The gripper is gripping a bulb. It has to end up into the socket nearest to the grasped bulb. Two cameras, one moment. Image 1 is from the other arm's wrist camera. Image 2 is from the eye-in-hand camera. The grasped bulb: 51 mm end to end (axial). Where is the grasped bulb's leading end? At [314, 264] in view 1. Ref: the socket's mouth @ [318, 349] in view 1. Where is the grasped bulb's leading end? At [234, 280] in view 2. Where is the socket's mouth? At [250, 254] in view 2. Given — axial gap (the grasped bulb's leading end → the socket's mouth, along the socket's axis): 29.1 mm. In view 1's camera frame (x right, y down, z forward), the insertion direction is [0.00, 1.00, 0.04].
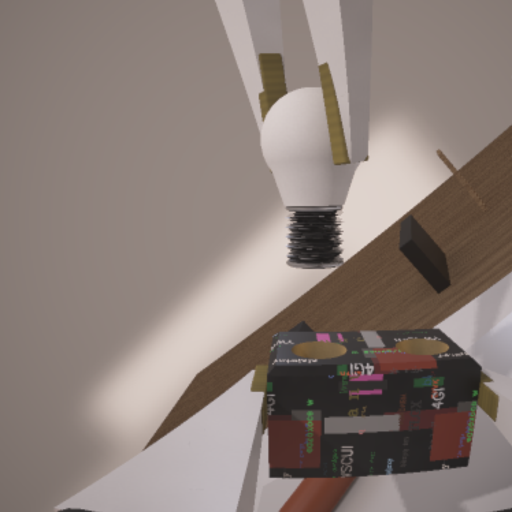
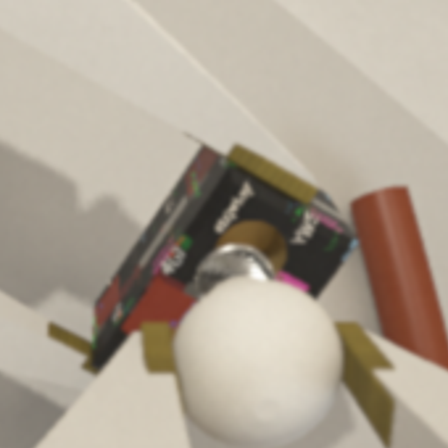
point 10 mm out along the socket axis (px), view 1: [319, 319]
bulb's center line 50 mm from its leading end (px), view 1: [312, 90]
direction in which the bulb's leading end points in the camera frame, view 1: [0.01, 1.00, 0.06]
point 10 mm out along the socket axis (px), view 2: [256, 271]
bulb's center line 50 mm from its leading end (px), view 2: [267, 408]
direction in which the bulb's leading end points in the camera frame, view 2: [-0.01, -0.18, 0.98]
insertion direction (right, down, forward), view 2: [-0.02, -0.20, 0.98]
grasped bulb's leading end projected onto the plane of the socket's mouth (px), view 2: [220, 228]
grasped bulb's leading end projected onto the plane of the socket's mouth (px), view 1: [314, 360]

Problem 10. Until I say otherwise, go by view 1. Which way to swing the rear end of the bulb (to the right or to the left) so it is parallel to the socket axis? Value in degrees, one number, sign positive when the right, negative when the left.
+1

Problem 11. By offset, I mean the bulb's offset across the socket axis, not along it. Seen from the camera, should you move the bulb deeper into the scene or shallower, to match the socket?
Deeper

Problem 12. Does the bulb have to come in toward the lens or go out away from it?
out
